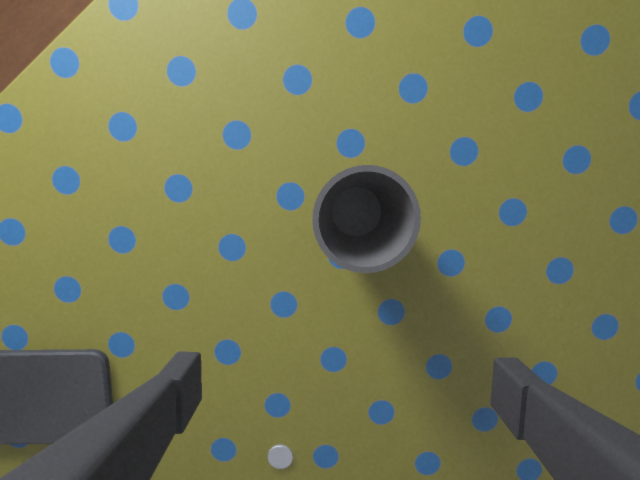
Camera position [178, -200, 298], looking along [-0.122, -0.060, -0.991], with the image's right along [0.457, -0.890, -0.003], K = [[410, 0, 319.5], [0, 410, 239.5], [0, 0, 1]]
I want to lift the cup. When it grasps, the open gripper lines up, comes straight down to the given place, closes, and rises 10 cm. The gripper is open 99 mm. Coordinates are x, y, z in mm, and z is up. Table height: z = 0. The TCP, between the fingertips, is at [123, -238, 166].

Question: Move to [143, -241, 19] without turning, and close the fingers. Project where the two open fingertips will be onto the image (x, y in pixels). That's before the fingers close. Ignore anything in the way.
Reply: [278, 255] and [421, 258]

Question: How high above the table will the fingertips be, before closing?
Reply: 19 mm

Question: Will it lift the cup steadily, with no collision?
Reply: No
